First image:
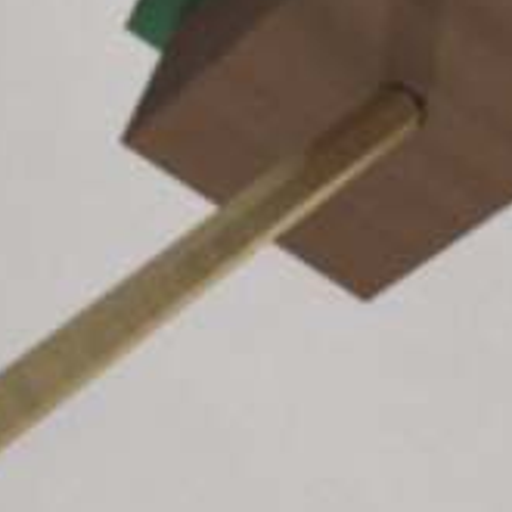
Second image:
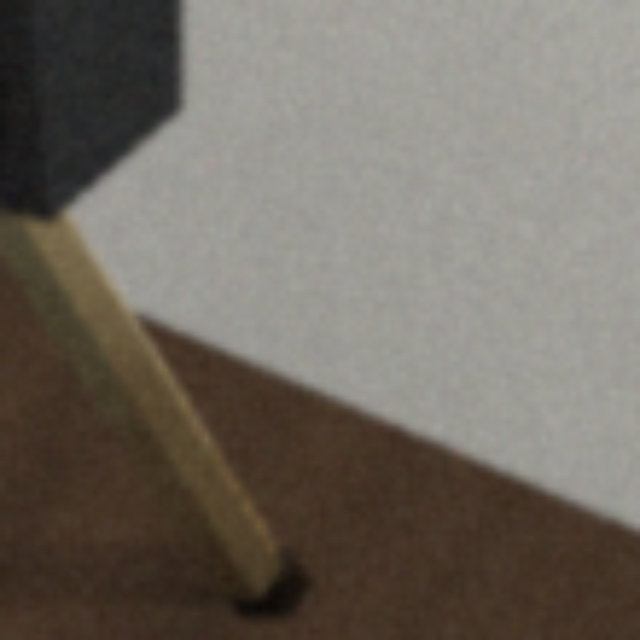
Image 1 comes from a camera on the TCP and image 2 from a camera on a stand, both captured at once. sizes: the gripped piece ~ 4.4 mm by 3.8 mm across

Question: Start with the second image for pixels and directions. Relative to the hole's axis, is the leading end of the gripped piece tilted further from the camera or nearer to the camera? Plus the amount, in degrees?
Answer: 21 degrees further
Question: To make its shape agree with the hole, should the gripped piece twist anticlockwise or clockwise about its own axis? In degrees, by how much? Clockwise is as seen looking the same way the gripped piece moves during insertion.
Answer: 11 degrees anticlockwise
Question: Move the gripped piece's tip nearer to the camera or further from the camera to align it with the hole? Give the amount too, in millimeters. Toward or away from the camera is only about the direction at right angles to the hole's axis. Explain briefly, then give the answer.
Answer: The second image: leading end at (244, 566), hole at (261, 582)
The first image: leading end at (399, 107), hole at (398, 105)
Let g be the gap along the axis, d the offset away from the second image's camera, and s the offset to the right in the second image
s ≈ -1.0 mm
In the second image it looks 0.8 mm out along the axis: 0.64 g + 0.77 d = 0.8
In the first image it looks 0.2 mm across the axis (right is positive): 1.0 d + 0.05 s = 0.2
Solving: g = 0.9 mm, d = 0.2 mm
=> 0.2 mm nearer
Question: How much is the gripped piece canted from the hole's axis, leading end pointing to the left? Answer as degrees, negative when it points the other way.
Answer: -13
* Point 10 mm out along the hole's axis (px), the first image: (364, 196)
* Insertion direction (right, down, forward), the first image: [0.29, -0.67, 0.69]
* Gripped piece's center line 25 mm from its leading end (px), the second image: (147, 412)
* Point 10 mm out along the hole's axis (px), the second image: (271, 464)
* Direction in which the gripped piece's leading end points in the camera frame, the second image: [0.15, 0.32, 0.94]
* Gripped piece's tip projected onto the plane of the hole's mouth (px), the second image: (243, 577)
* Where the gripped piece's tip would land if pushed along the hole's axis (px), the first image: (402, 98)
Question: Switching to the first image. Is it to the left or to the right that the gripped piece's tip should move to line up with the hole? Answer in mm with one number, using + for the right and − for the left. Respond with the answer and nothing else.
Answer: -0.2
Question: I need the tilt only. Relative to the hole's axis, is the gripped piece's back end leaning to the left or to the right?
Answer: Left
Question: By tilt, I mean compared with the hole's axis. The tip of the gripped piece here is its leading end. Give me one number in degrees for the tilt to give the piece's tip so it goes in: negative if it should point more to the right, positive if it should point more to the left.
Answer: +22°
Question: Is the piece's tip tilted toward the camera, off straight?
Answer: No.
